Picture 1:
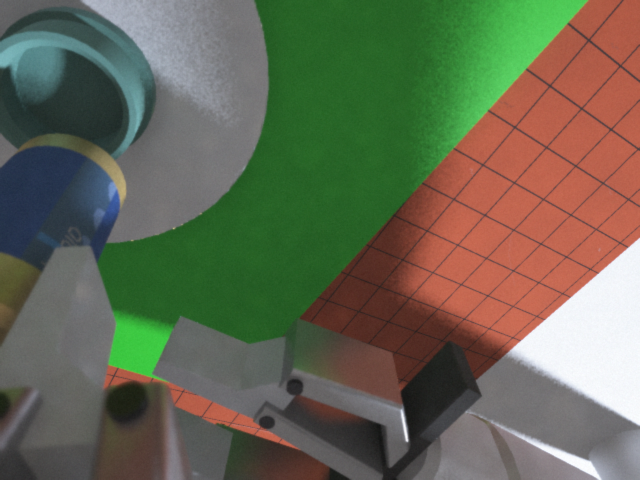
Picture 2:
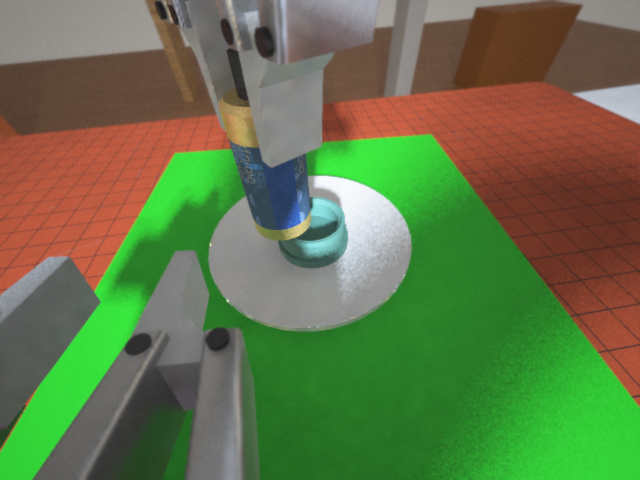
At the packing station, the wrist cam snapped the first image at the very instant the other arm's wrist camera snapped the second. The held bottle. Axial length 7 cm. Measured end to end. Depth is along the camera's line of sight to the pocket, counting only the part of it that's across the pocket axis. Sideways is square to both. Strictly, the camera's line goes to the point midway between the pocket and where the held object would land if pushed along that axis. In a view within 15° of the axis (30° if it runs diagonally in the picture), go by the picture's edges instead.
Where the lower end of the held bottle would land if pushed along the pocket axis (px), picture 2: (286, 233)
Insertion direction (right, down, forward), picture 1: [-0.11, -0.58, 0.81]
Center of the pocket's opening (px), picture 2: (311, 218)
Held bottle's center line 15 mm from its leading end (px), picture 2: (279, 198)

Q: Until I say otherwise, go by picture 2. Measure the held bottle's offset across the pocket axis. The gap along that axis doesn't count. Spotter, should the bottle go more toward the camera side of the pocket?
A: No

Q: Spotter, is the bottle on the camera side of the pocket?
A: Yes
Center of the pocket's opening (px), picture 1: (61, 107)
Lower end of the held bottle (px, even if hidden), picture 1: (73, 178)

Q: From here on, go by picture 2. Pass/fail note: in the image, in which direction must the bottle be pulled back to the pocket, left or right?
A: Right

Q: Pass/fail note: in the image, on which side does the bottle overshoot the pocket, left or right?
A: Left
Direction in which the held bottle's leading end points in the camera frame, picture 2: [0.04, 0.68, 0.74]
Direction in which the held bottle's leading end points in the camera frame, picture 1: [-0.11, -0.58, 0.81]
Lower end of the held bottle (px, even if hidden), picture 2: (284, 223)
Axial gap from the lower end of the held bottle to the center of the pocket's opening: 7.4 mm
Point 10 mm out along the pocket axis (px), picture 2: (310, 203)
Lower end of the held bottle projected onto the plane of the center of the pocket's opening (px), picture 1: (81, 165)
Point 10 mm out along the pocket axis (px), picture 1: (46, 122)

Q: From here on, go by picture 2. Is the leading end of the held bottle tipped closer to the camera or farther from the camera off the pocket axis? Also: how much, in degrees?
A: 1° closer

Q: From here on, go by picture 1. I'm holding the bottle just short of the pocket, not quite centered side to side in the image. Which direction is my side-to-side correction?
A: Leftward.

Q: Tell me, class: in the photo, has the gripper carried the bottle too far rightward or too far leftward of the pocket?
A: It has carried it too far rightward.
